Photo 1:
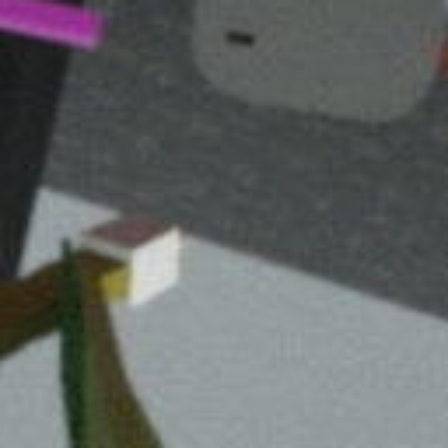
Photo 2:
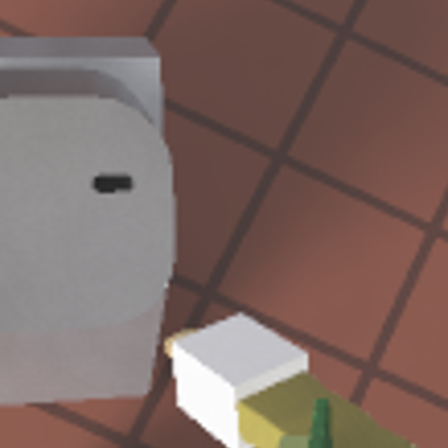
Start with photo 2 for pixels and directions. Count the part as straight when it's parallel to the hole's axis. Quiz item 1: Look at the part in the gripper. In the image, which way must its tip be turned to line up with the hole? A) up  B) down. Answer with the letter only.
B
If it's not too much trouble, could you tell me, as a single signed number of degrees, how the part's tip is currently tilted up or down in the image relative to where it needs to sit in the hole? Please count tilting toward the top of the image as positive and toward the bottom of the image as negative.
+10°
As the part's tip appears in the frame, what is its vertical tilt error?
Tip tilted up
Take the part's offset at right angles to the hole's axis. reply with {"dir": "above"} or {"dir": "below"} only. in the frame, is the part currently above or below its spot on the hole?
{"dir": "below"}
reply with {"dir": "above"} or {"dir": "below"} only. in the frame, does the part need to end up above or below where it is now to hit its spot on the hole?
{"dir": "above"}
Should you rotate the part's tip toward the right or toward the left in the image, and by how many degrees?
Toward the right, 26°
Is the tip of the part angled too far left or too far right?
Too far left
